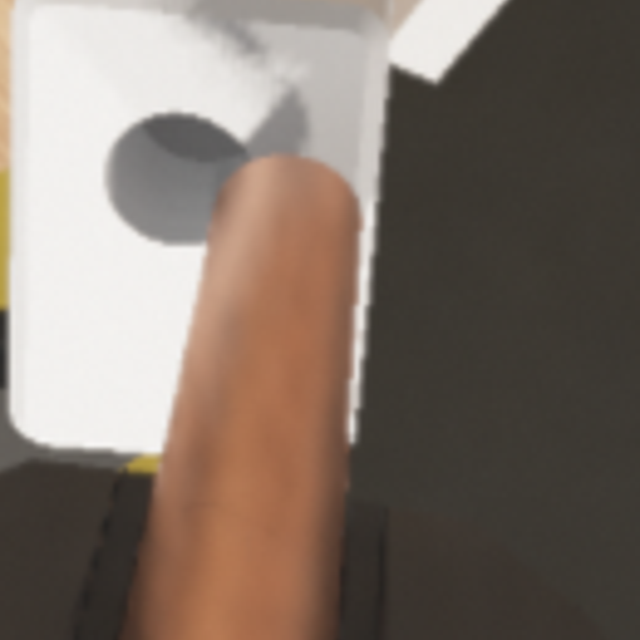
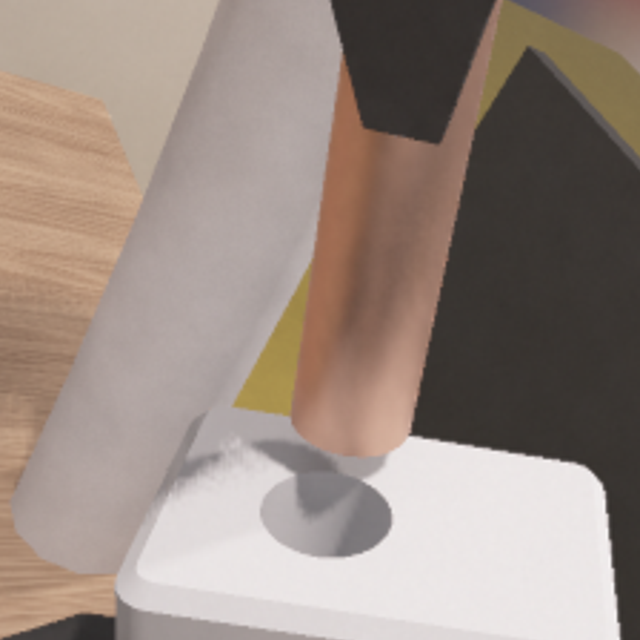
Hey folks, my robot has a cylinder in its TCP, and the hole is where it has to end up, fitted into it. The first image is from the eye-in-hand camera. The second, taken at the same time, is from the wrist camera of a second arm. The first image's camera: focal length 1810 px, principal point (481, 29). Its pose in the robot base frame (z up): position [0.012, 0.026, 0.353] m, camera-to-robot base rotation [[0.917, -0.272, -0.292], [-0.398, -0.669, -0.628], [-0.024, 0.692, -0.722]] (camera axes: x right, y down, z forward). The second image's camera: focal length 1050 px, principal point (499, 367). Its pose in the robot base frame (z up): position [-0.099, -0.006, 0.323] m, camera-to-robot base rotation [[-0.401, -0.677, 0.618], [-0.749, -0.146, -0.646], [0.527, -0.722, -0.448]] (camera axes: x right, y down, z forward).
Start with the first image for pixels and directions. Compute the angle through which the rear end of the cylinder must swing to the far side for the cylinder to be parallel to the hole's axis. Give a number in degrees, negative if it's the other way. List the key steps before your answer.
Leading end at (288, 220)
30 mm back along its center line: (248, 501)
If it were straight, that would be at (242, 486)
The difference has a component of 13.8 px to the far side
At about 15.06 px/mm, that's 13.8 / 15.06 = 0.9 mm
Its rear end leans asin(0.9 / 30) = 2° that way, so its leading end points to the near side
Answer: -2
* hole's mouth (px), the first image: (179, 180)
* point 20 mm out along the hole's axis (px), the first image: (134, 331)
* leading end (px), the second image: (350, 420)
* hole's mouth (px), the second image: (327, 512)
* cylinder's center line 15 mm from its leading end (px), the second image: (377, 268)
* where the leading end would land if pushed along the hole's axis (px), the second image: (345, 455)
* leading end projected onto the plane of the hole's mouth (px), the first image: (292, 194)
